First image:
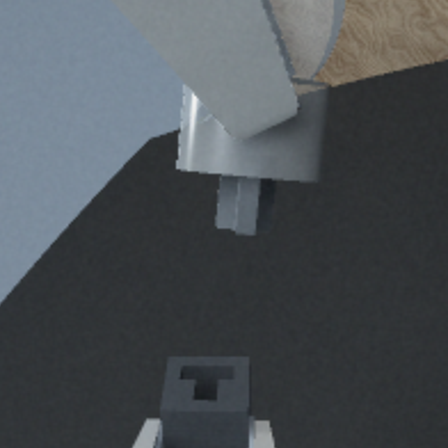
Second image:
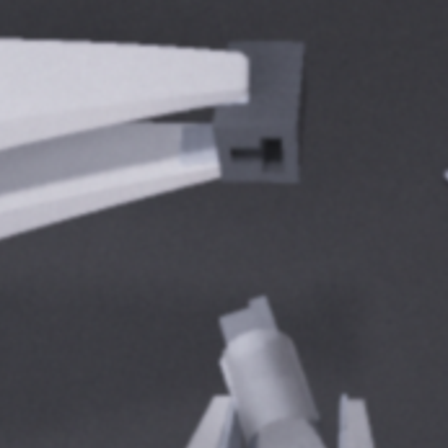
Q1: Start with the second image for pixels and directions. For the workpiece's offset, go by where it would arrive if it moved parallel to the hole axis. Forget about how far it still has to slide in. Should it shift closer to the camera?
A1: Yes

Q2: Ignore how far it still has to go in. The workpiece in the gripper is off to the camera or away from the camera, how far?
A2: Away from the camera, 7 mm.

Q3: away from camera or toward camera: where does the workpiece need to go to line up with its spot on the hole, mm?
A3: toward camera, 7 mm

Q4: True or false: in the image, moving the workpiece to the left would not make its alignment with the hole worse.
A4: True

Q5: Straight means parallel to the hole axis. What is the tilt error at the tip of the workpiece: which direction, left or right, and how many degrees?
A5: Left, 21°

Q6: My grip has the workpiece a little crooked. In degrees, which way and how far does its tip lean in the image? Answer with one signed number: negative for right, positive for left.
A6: 21°

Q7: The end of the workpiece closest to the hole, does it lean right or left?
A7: It leans left.

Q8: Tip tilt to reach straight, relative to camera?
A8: 2° away from the camera.
